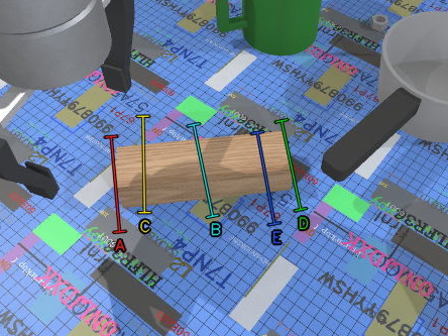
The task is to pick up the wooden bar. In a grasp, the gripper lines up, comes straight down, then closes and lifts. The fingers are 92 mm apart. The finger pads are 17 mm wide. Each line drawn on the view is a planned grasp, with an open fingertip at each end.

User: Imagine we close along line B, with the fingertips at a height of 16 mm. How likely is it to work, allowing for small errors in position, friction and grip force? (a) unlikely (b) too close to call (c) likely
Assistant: c
